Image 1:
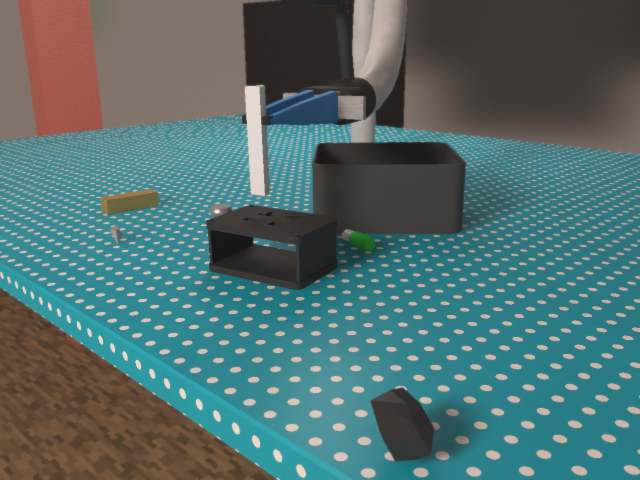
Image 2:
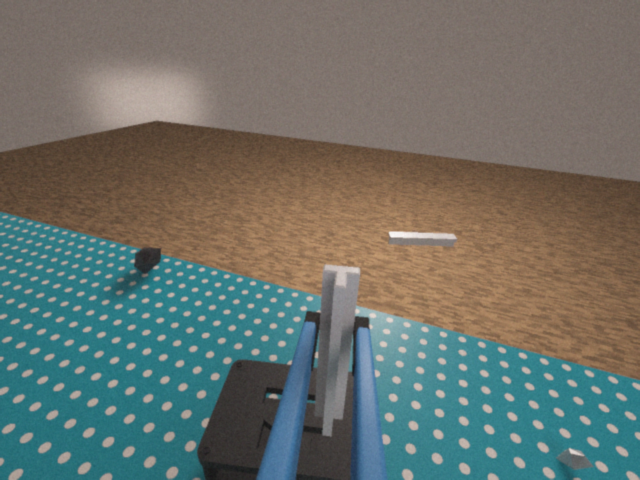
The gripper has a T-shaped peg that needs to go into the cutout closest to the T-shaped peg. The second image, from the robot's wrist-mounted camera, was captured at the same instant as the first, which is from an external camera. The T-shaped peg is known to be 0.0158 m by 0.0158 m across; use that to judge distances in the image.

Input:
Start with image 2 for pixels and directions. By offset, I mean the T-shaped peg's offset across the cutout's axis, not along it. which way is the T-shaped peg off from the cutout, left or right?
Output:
right
